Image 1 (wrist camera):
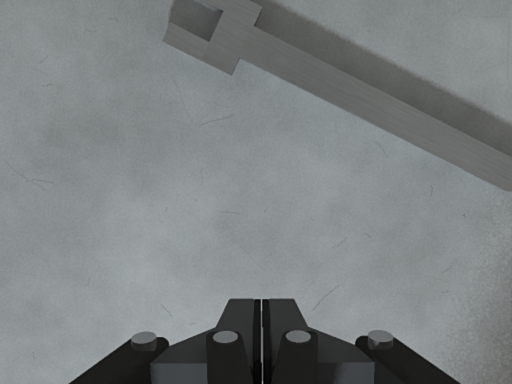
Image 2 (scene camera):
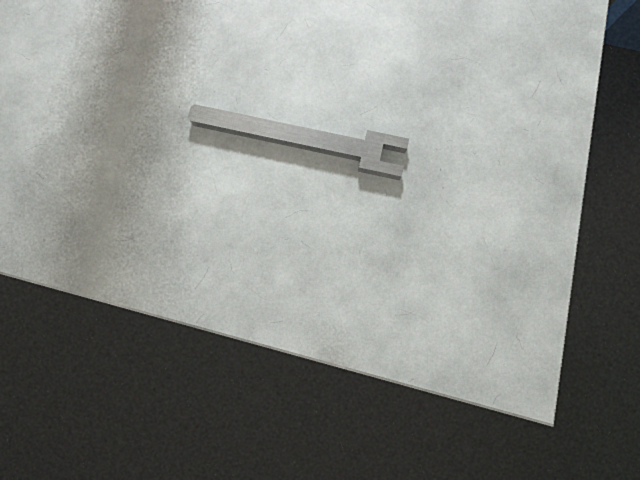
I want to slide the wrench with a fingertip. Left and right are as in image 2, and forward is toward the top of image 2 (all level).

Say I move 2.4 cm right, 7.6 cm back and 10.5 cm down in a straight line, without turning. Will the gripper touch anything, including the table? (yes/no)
no
